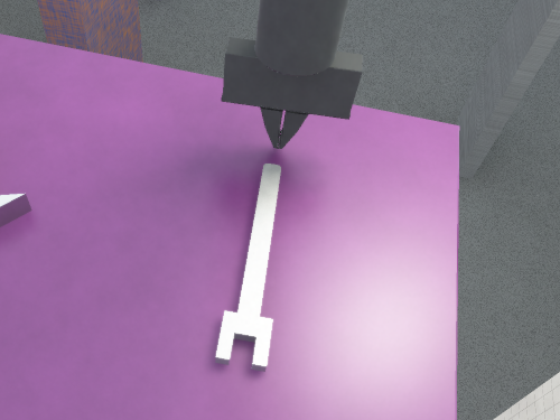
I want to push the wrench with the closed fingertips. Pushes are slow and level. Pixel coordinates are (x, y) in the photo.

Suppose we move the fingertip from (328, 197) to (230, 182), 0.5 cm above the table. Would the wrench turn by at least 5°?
Yes
